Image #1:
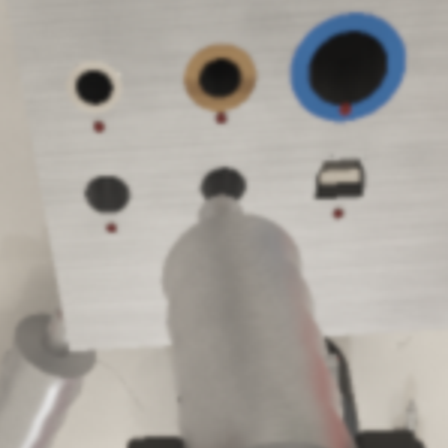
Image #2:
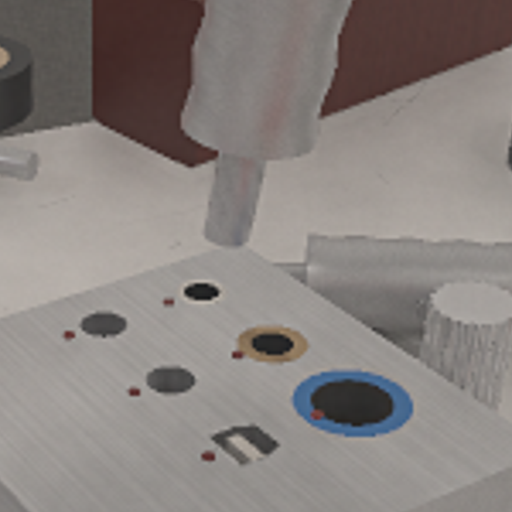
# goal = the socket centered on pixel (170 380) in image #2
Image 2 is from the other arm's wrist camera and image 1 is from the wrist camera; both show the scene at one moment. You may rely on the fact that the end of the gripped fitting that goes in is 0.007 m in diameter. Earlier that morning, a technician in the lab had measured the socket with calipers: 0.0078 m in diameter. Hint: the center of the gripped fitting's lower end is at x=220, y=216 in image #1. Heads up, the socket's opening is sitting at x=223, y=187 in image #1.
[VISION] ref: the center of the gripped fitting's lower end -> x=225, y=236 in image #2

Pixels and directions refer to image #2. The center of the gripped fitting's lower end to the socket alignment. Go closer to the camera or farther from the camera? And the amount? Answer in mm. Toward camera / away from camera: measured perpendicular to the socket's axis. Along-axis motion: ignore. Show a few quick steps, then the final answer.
Image #2: tip at x=225, y=236, socket at x=170, y=380
Image #1: tip at x=220, y=216, socket at x=223, y=187
Let g be the gap along the axis, d the offset away from image #2's camera, and s the offset to the right in image #2
s ≈ 7.0 mm
In image #2 it looks 21.4 mm out along the axis: 0.83 g + 0.55 d - 0.01 s = 21.4
In image #1 it looks 4.1 mm out along the axis: 0.57 g - 0.52 d - 0.64 s = 4.1
Solving: g = 21.3 mm, d = 6.9 mm
=> Closer, 6.9 mm
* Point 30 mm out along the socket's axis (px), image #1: x=232, y=304
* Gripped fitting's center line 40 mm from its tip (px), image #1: x=252, y=380
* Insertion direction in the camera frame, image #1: [-0.01, -0.76, 0.65]
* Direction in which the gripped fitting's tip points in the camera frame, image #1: [-0.05, -0.68, 0.73]
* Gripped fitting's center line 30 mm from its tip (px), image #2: x=268, y=35
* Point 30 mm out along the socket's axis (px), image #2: x=178, y=202
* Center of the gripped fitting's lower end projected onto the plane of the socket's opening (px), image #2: x=217, y=358
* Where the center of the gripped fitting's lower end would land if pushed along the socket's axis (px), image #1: x=214, y=136
